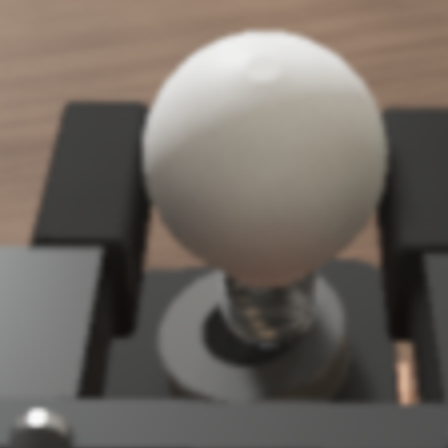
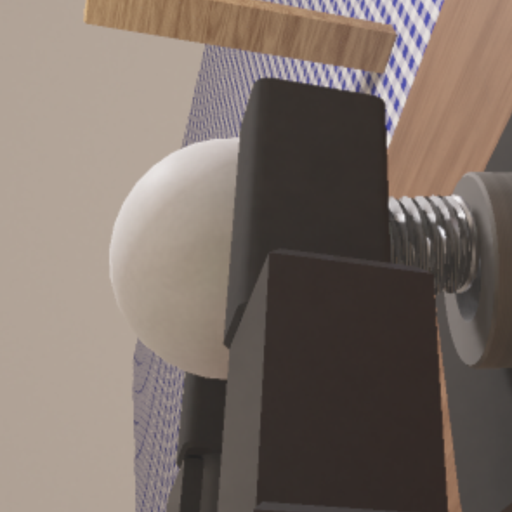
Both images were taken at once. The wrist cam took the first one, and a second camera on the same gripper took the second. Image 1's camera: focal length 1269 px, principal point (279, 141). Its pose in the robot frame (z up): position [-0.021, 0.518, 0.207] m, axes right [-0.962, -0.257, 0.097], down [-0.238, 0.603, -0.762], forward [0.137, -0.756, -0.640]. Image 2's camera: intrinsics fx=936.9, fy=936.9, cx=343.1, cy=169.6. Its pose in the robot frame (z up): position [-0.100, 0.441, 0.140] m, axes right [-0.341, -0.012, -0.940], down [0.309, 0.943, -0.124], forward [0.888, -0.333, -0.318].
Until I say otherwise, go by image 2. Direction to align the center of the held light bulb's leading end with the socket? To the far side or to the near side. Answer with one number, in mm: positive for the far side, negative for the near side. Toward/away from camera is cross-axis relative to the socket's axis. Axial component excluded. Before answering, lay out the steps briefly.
Image 2: leading end at (460, 243), socket at (466, 269)
Image 1: leading end at (269, 307), socket at (251, 327)
Let g be the gap along the axis, d the offset away from image 2's camera, and s the offset downward in image 2
s ≈ -3.1 mm
In image 2 it looks 0.7 mm out along the axis: 0.96 g + 0.27 d = 0.7
In image 1 it looks 2.8 mm across the axis (right is positive): -0.79 d - 0.61 s = 2.8
Solving: g = 1.1 mm, d = -1.2 mm
Answer: 1.2

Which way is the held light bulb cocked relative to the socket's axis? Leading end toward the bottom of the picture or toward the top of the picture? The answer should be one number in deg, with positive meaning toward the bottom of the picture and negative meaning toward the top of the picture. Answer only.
-3

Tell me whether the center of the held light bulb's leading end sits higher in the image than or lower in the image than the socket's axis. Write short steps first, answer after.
Leading end at (460, 243), socket at (466, 269)
Gap along the axis ≈ 1.0 mm
Pushed straight in, it lands at (468, 243)
Its miss has a component of 26.0 px toward the top of the picture
Scale that way ≈ 8.4 px/mm
Offset = 26.0 / 8.4 = 3.1 mm
Answer: higher

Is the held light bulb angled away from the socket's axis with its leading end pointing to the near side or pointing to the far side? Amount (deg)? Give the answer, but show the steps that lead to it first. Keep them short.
If it were straight, the held light bulb would be seen about 75° from end-on
It's seen about 66° from end-on
Its back end leans 75 - 66 = 9° to the near side, so its leading end points to the far side
Answer: 9 degrees to the far side

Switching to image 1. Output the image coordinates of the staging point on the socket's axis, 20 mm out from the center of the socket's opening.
(227, 207)

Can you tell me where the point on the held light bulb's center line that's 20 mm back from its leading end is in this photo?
(266, 201)

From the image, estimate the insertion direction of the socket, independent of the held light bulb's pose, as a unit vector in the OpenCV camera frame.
[0.12, 0.77, 0.63]

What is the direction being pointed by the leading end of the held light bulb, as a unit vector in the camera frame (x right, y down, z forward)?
[0.01, 0.69, 0.73]

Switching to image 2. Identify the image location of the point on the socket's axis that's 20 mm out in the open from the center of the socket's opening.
(300, 269)

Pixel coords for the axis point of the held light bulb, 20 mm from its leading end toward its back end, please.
(296, 253)

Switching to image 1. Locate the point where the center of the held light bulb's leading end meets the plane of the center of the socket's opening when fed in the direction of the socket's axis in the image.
(270, 312)

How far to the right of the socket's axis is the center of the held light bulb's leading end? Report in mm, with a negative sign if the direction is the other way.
2.7

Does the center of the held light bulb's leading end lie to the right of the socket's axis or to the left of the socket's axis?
right
